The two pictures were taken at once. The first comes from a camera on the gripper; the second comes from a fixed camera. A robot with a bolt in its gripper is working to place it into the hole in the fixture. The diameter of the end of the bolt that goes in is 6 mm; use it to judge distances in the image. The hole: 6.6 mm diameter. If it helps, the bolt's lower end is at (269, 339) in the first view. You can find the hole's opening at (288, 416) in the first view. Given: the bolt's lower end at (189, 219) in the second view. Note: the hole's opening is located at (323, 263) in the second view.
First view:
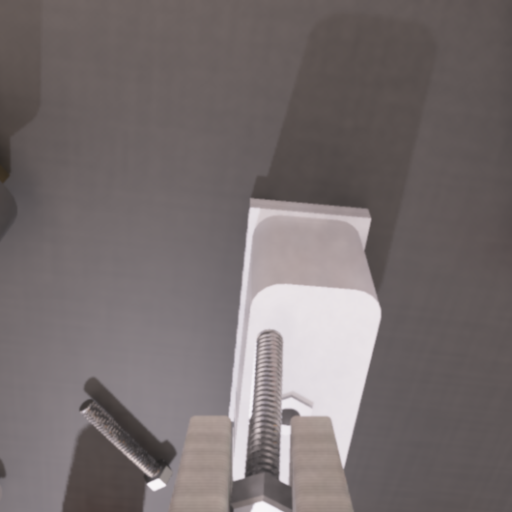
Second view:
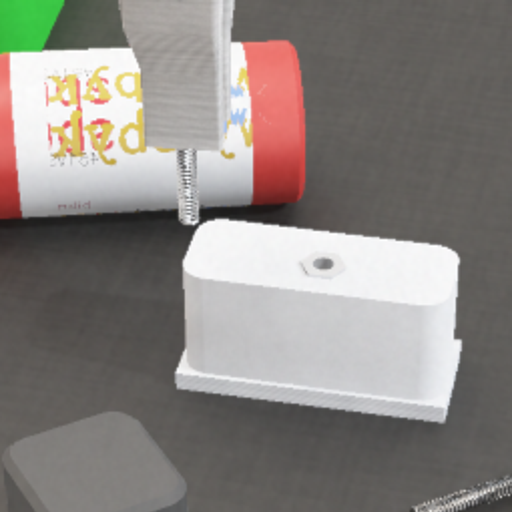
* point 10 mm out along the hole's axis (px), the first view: (289, 445)
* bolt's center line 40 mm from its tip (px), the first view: (260, 498)
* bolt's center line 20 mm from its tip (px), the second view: (186, 162)
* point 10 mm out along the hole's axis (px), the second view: (323, 235)
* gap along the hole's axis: 1.6 cm
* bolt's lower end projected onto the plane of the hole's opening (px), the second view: (190, 265)
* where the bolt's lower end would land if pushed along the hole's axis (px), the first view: (268, 295)
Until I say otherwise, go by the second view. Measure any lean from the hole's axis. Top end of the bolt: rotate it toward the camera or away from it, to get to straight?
Away
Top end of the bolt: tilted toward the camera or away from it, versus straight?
Toward
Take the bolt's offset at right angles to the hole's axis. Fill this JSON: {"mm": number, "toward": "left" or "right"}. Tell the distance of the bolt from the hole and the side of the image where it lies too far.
{"mm": 39, "toward": "left"}
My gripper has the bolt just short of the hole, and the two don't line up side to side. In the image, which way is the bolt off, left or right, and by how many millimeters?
Left, 39 mm
